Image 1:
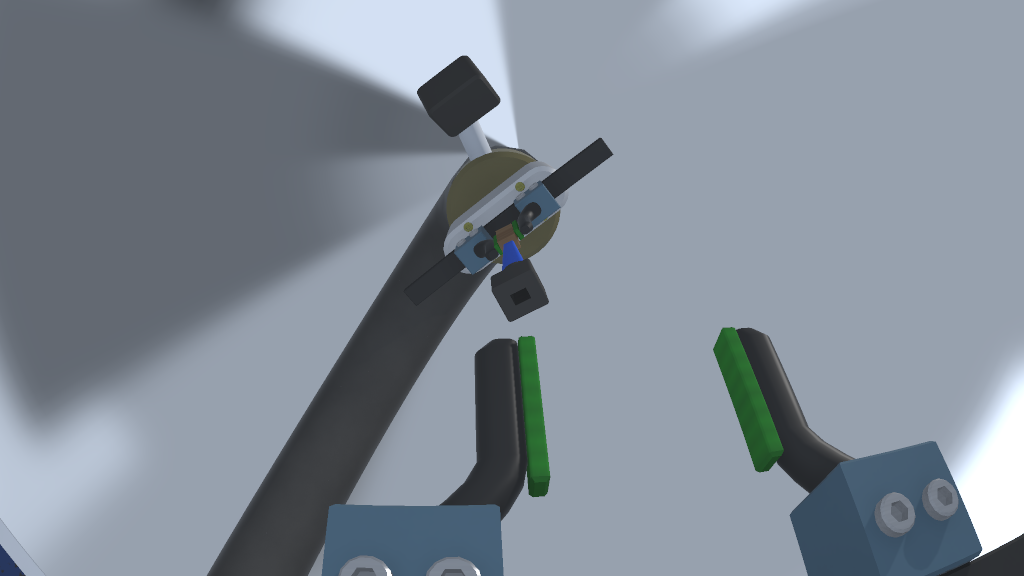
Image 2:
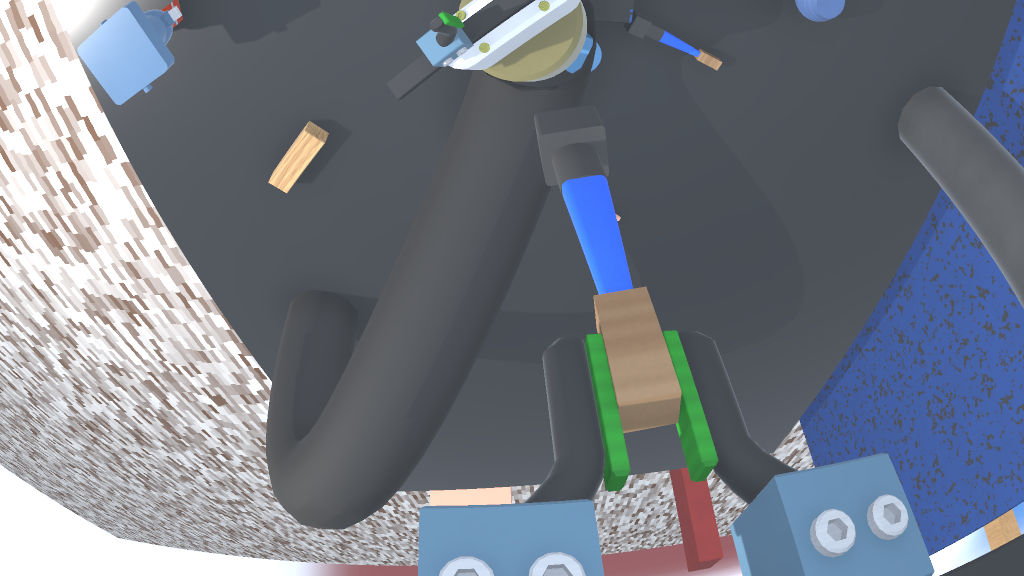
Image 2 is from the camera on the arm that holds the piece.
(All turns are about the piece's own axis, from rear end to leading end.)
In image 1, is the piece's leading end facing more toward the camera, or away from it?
Toward
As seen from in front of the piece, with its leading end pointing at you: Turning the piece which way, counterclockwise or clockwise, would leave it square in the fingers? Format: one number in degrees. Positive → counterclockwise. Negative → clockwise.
11
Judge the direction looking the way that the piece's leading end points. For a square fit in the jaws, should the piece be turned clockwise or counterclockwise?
Clockwise
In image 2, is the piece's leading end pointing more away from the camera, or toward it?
Away
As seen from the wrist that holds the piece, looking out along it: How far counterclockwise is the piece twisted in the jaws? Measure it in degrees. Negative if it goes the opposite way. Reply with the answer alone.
11
